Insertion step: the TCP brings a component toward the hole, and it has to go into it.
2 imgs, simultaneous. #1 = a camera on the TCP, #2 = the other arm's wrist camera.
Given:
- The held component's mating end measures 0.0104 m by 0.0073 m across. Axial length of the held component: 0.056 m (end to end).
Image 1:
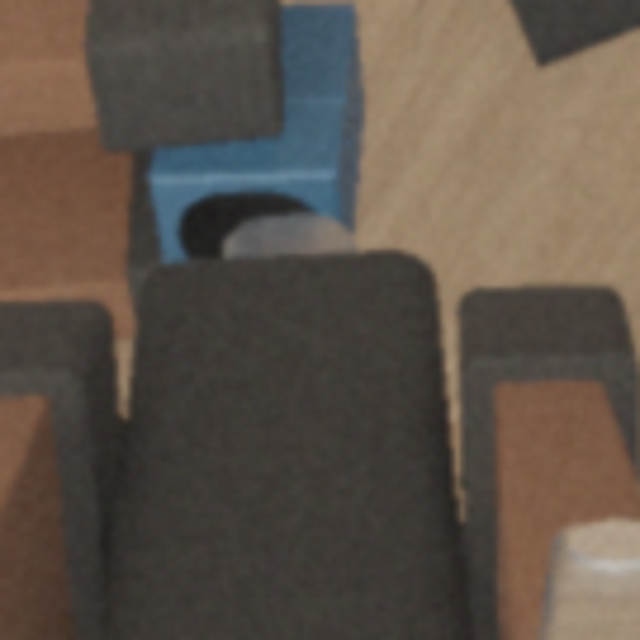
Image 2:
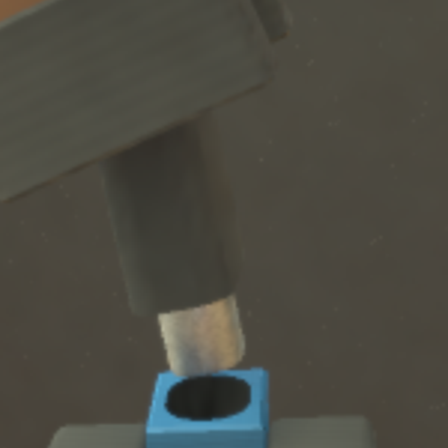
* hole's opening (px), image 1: x=250, y=234
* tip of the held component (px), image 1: x=290, y=255
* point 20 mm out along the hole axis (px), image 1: x=225, y=413
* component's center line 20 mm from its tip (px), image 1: x=288, y=401
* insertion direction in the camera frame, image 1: [0.03, -0.69, 0.73]
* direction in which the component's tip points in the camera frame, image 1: [-0.05, -0.56, 0.83]
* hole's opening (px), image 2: x=208, y=396
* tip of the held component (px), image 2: x=209, y=360
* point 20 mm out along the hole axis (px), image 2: x=196, y=203
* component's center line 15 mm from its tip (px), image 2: x=177, y=217
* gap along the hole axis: 2.6 mm
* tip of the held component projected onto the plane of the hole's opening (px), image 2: x=210, y=384
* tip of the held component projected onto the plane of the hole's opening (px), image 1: x=292, y=233

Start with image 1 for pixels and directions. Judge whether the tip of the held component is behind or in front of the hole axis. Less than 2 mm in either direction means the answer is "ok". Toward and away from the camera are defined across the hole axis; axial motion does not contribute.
ok

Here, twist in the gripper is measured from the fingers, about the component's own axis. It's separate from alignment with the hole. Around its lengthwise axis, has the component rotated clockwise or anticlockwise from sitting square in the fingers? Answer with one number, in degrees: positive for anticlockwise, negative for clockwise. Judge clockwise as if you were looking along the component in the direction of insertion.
0

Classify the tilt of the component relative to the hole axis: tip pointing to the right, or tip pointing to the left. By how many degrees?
3 degrees left

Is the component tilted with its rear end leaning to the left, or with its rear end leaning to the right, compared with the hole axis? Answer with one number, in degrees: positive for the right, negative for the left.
3

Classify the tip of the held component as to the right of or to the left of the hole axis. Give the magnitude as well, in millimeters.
3.2 mm right

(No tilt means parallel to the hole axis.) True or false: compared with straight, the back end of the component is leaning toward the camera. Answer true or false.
true

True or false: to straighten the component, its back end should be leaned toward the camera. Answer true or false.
false
